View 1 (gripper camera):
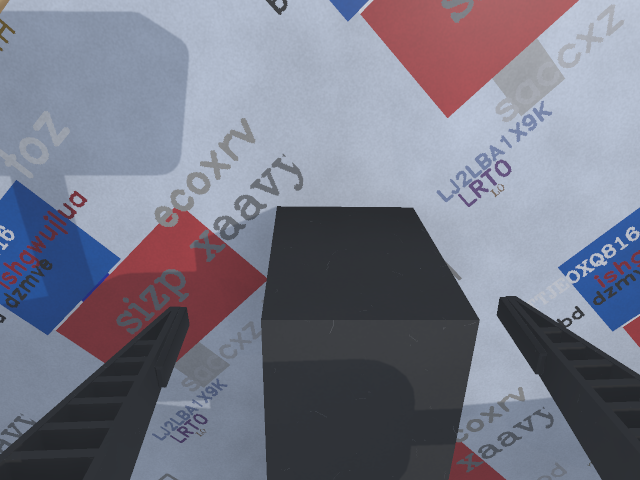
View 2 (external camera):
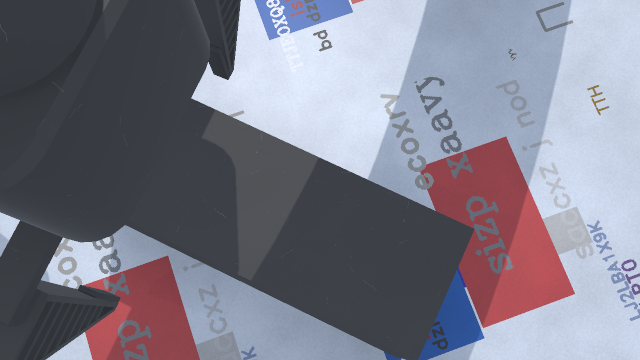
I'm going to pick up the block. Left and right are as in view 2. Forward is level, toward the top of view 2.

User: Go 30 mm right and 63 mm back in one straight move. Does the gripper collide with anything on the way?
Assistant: Yes
